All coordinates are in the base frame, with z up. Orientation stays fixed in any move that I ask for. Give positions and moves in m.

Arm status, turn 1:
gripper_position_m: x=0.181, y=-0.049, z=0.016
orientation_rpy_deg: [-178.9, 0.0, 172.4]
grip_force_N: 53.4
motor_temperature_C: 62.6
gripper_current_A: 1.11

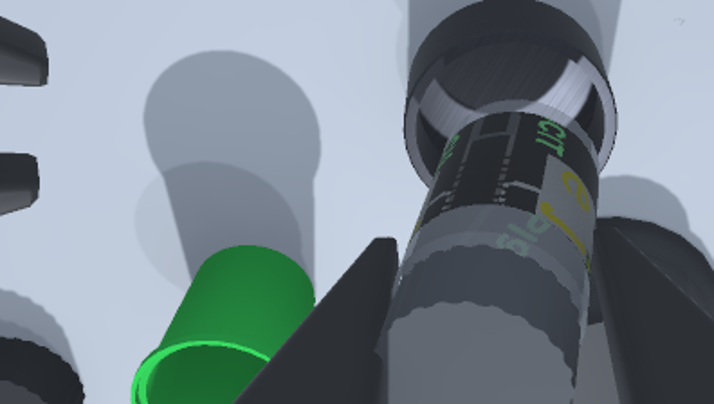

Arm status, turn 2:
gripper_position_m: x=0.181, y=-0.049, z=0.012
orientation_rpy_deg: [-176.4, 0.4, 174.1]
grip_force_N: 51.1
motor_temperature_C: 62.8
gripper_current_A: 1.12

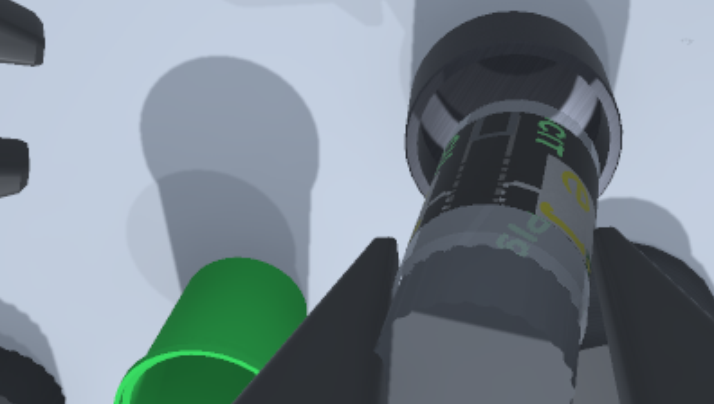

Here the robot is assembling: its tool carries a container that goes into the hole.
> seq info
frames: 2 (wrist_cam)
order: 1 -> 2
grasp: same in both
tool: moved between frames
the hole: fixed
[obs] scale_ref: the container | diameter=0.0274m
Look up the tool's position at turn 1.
x=0.181, y=-0.049, z=0.016
